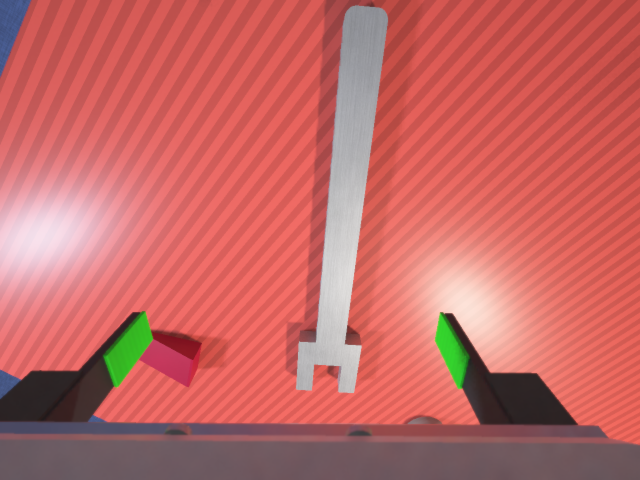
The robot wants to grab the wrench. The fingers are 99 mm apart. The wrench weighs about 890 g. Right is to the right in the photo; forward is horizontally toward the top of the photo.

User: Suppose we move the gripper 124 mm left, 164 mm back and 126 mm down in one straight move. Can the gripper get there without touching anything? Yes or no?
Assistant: Yes
